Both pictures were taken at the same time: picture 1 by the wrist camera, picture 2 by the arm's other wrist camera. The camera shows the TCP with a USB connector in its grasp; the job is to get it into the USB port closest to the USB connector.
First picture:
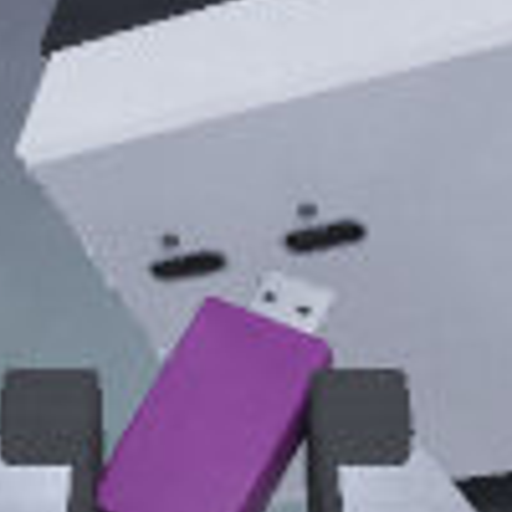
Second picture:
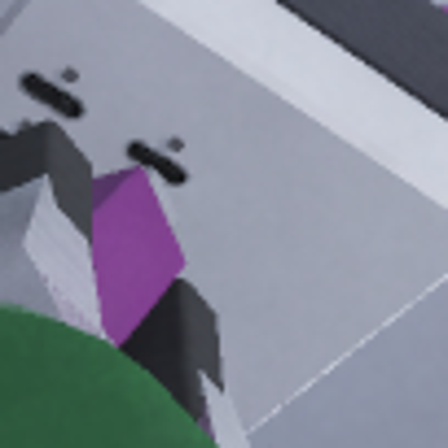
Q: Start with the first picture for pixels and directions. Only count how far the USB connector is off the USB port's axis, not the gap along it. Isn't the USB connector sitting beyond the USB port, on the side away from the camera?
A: No

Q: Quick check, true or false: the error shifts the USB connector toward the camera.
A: True

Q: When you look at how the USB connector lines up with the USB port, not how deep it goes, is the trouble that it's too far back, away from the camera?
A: No

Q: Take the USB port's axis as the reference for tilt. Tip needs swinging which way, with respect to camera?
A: Away from the camera.

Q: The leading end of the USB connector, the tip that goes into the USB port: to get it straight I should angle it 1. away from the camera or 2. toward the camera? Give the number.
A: 1

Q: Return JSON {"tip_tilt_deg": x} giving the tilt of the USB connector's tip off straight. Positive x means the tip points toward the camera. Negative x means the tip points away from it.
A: {"tip_tilt_deg": 10}

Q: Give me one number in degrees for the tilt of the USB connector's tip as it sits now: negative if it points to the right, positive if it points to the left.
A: -16°

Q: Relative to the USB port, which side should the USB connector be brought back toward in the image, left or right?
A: Right

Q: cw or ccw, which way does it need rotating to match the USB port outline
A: ccw
